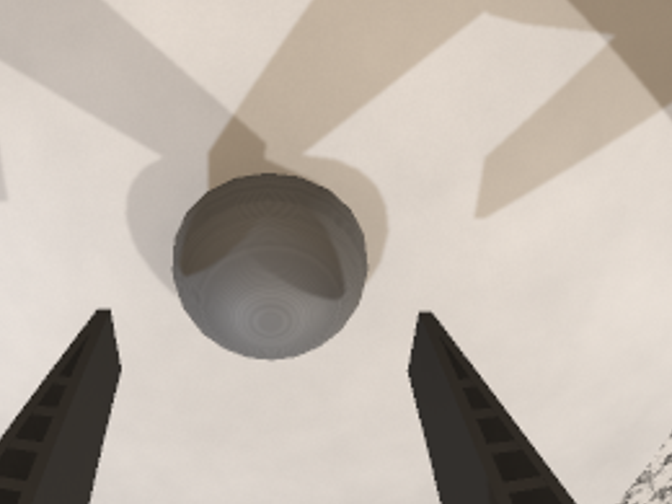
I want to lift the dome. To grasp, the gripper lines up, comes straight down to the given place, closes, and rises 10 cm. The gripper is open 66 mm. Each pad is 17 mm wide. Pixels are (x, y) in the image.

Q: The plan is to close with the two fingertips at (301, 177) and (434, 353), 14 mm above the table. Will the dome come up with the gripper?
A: No.
